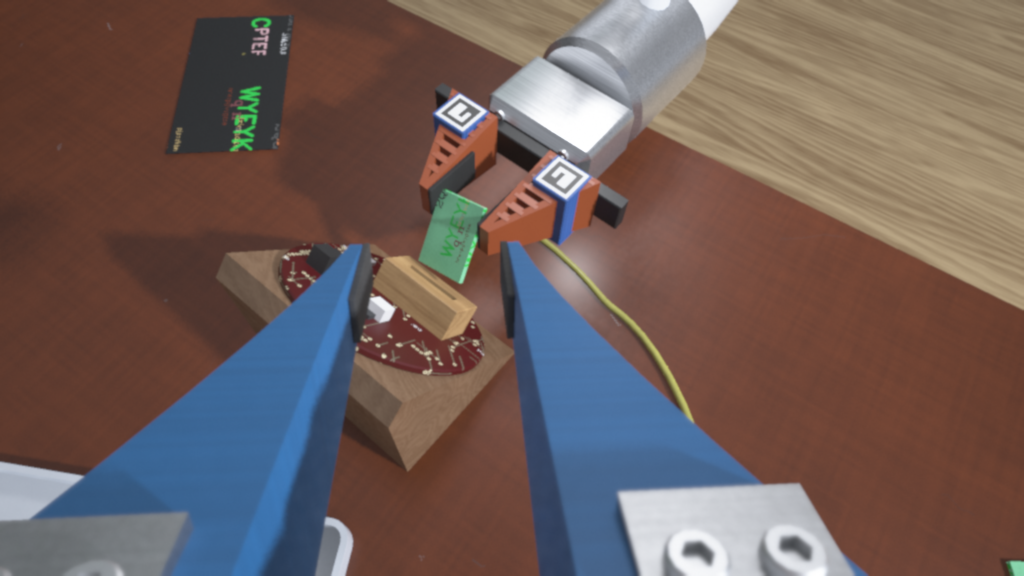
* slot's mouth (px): [431, 282]
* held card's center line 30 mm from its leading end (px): [462, 202]
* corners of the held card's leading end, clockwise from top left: [418, 260], [421, 260], [462, 283], [458, 283]
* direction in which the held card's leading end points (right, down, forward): [-0.33, 0.92, 0.23]
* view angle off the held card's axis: 76 degrees
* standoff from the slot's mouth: 4.5 mm
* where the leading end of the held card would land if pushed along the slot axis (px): [434, 280]
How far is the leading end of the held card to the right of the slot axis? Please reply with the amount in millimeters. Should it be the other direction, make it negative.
0.8
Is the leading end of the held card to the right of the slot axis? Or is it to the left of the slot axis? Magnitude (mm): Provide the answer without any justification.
right, 0.8 mm
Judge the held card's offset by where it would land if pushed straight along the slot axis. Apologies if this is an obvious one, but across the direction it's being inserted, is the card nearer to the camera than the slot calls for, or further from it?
further
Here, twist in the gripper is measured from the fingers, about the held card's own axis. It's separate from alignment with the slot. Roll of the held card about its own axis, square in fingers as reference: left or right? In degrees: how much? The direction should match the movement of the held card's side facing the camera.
left, 12 degrees
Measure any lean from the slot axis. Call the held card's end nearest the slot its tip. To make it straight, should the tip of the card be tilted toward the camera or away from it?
The tip should be tilted 6° away from the camera.
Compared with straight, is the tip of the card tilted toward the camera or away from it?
The tip is tilted 6° toward the camera.
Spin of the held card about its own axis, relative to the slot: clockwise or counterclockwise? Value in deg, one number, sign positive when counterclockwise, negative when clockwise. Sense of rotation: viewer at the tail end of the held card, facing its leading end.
-12
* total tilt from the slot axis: 11 degrees
